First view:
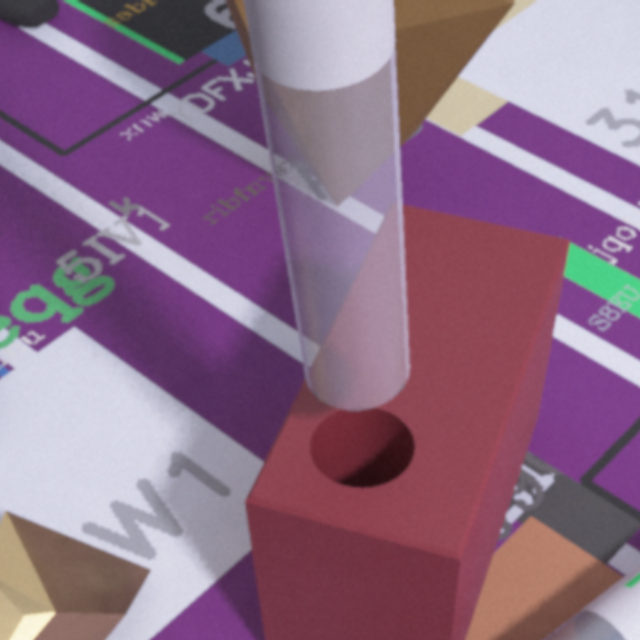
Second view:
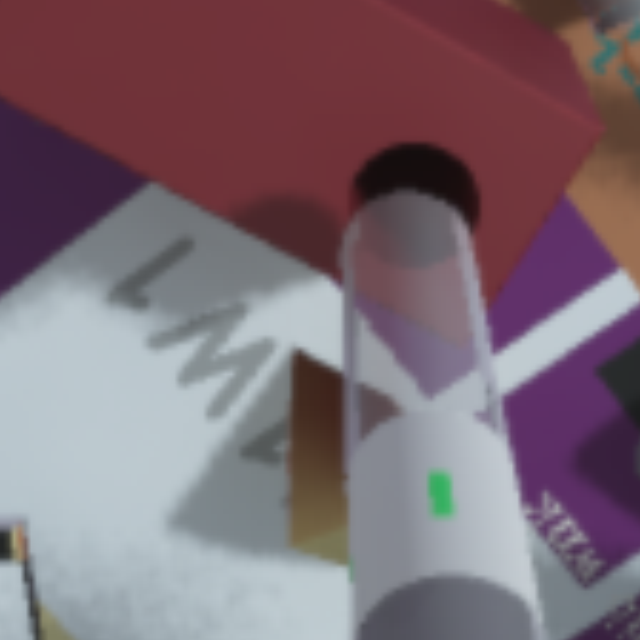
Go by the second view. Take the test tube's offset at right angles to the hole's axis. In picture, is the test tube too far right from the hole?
No
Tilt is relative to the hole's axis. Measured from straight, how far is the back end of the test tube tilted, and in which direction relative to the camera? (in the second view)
4°, away from the camera
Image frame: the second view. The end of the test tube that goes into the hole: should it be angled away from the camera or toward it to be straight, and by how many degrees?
Away from the camera, 4°
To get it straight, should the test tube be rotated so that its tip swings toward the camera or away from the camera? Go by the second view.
Away from the camera
